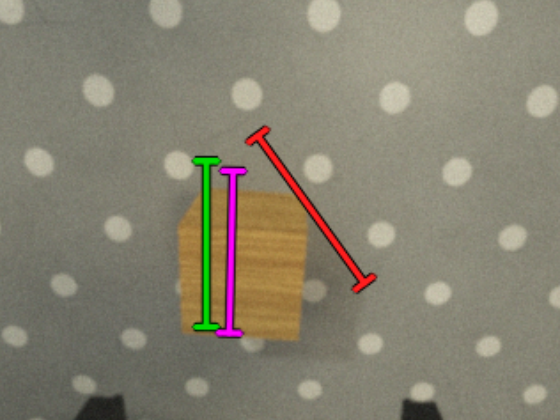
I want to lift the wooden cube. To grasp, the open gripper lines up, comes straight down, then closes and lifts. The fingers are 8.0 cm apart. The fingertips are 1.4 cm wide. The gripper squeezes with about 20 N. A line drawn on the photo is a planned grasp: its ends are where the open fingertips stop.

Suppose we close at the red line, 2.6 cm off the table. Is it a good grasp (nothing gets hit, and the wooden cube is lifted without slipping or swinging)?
No.
